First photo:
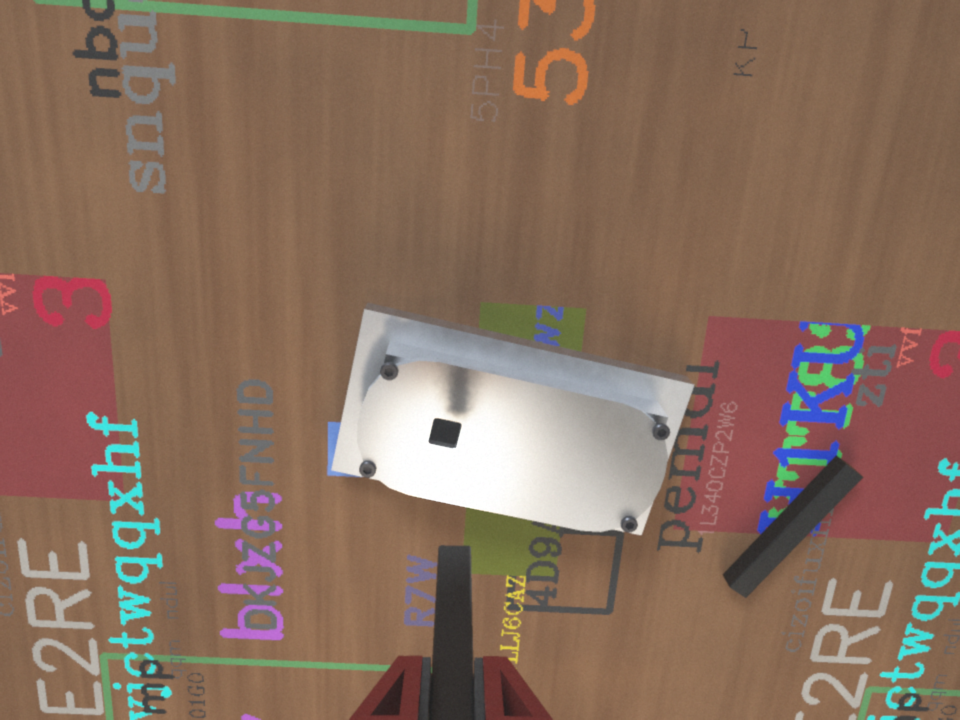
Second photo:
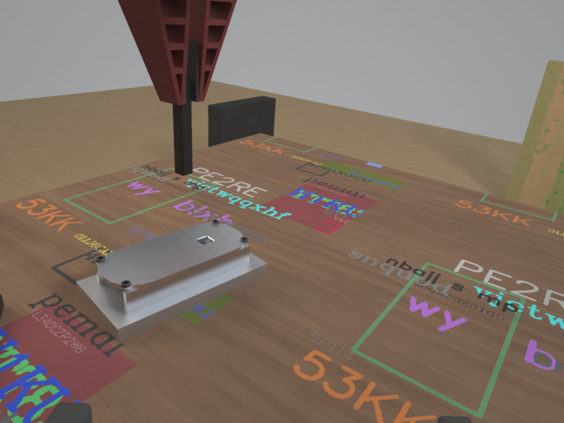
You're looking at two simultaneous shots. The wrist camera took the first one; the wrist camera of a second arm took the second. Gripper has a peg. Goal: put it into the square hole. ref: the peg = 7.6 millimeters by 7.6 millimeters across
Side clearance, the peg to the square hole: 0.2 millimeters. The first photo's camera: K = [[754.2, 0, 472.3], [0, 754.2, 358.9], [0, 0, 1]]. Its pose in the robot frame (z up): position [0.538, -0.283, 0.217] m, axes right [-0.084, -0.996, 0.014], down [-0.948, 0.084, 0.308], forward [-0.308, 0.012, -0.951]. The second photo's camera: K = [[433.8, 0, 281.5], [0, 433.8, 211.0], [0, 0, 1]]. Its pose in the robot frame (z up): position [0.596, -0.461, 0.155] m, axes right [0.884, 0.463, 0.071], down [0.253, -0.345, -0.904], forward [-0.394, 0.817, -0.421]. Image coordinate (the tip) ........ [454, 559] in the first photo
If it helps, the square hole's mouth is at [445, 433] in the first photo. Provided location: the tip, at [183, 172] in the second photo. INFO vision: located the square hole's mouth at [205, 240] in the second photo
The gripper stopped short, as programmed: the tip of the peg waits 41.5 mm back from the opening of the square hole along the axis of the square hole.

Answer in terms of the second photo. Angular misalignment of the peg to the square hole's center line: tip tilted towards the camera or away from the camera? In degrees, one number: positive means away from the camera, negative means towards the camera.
0.0
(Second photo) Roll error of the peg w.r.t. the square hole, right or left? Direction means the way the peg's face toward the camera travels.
right
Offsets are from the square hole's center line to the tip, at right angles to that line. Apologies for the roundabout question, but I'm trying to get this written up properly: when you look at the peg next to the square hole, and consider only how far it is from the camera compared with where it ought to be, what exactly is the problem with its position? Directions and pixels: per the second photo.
It's too far from the camera
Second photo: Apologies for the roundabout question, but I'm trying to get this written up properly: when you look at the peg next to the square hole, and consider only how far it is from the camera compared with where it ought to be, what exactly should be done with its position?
Move it closer to the camera
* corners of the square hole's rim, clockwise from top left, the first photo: [434, 417], [462, 423], [455, 449], [427, 443]
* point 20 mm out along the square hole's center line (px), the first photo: [443, 465]
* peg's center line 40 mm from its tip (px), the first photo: [452, 683]
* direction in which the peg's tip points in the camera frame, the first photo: [-0.01, -0.31, 0.95]
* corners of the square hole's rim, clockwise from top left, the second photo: [196, 239], [206, 235], [214, 240], [203, 244]
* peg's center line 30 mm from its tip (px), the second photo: [182, 122]
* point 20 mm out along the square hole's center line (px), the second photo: [205, 210]
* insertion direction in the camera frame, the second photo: [-0.07, 0.90, 0.42]
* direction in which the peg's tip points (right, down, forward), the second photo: [-0.07, 0.90, 0.42]
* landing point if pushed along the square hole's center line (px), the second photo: [185, 235]
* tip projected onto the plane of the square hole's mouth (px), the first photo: [455, 478]
